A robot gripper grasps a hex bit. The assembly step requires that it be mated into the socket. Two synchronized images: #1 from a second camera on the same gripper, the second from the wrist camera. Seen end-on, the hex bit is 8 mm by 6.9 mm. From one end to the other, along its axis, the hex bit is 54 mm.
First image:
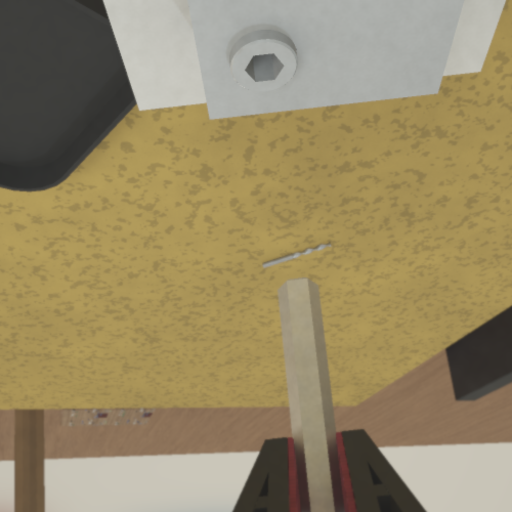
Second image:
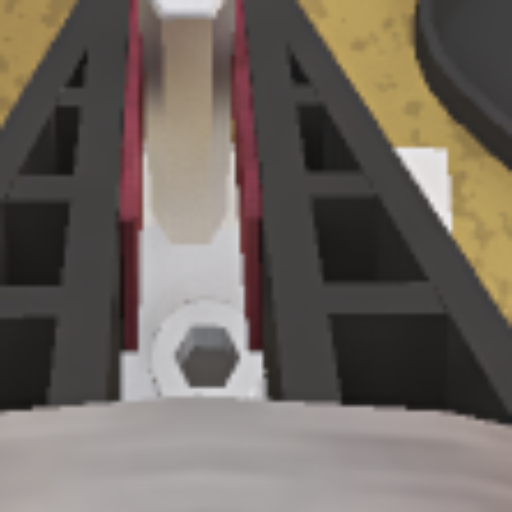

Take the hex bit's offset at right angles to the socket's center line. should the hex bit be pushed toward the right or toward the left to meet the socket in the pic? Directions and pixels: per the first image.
toward the left
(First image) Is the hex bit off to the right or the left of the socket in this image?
The right
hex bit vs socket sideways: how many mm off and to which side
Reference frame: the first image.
0.9 mm, right
